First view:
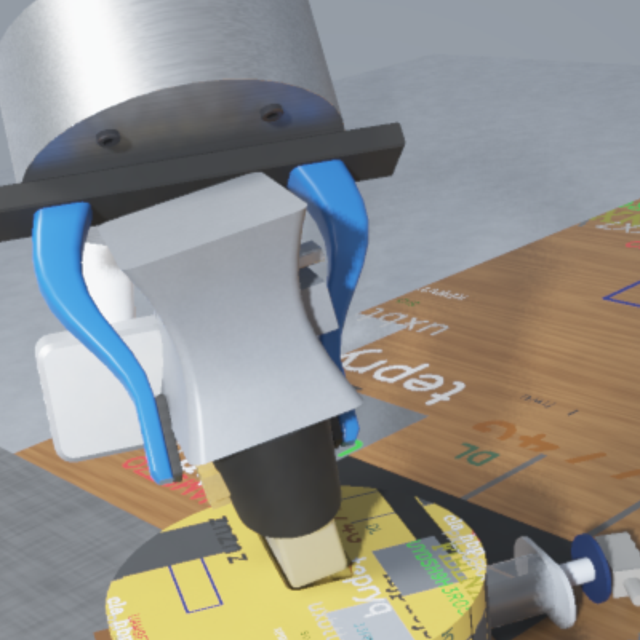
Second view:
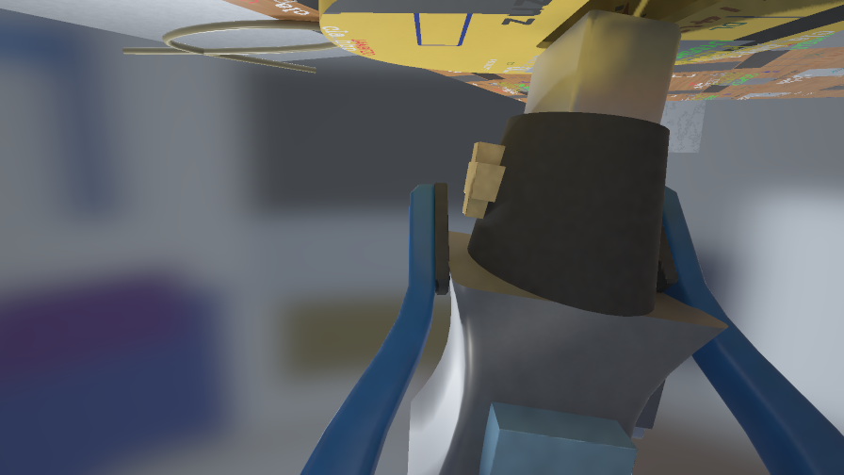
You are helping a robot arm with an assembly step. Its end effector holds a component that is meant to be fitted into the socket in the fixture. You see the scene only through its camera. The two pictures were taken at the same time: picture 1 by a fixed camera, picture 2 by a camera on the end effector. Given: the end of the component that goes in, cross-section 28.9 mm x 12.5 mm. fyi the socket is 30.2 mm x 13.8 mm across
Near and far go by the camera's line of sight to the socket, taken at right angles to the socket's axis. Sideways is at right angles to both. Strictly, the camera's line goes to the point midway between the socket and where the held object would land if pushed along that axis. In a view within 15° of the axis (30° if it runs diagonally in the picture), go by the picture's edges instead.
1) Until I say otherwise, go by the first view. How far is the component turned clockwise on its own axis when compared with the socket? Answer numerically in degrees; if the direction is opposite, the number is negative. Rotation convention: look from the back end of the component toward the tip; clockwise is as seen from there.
0.8

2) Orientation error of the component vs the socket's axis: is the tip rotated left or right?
Right

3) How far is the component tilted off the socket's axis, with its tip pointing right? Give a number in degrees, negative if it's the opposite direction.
9.0

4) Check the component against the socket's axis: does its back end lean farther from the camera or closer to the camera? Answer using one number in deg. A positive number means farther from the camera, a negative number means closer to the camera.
1.0

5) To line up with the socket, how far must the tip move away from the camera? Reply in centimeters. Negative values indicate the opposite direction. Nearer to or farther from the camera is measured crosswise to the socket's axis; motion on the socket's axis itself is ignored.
0.37

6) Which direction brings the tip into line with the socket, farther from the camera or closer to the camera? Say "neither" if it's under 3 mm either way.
Farther
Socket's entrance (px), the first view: [304, 549]
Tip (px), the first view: [304, 551]
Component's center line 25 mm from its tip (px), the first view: [271, 449]
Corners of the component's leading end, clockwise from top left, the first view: [264, 535], [313, 516], [347, 568], [294, 588]
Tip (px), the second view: [595, 44]
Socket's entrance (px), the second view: [610, 27]
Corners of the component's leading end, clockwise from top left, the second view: [536, 57], [592, 8], [682, 24], [597, 68]
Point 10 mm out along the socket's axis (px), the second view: [603, 97]
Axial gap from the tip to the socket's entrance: 0.17 cm
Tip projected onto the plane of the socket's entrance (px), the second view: [596, 33]
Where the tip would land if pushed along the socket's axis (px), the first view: [305, 557]

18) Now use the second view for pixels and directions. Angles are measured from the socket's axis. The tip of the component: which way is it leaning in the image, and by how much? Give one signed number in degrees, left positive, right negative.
-7.1°

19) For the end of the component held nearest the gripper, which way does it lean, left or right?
left
